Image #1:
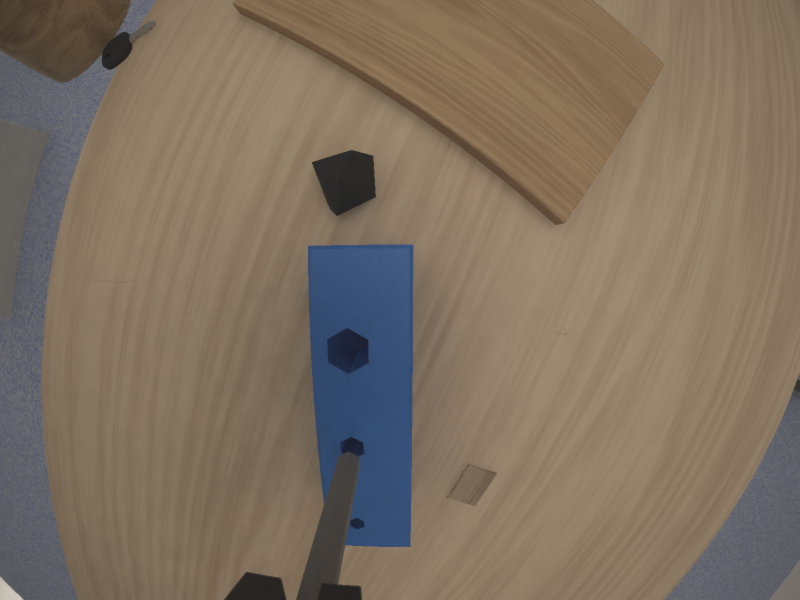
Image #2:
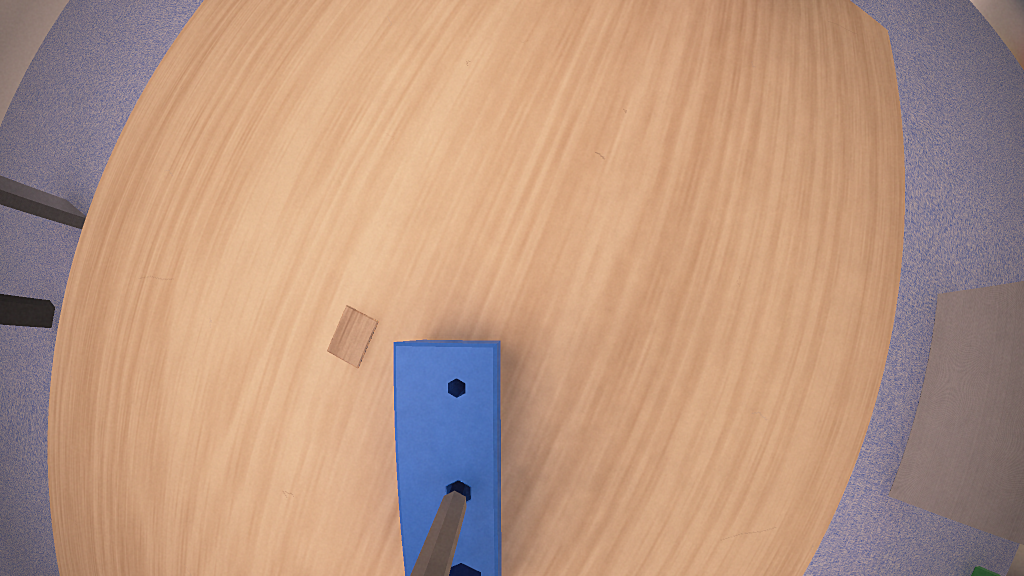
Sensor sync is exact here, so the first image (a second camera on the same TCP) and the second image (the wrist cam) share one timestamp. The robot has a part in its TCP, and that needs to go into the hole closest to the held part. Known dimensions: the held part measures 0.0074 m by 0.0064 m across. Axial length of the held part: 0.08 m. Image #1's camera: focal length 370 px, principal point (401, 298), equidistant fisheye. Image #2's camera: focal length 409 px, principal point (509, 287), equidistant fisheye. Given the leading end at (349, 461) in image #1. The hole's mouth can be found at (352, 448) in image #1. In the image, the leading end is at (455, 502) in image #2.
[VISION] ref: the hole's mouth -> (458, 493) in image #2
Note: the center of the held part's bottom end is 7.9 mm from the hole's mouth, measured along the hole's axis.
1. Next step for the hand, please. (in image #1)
It's lined up and straight, so push it straight in.
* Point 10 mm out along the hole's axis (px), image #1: (348, 464)
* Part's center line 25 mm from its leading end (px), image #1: (337, 511)
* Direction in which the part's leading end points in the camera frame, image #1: [0.00, -0.11, 0.99]
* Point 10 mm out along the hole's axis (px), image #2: (454, 505)
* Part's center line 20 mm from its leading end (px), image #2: (444, 533)
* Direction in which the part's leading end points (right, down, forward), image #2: [0.00, 0.11, 0.99]
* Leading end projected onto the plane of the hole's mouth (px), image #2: (458, 492)
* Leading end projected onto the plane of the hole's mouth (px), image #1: (352, 449)
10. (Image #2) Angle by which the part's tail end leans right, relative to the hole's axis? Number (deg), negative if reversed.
0
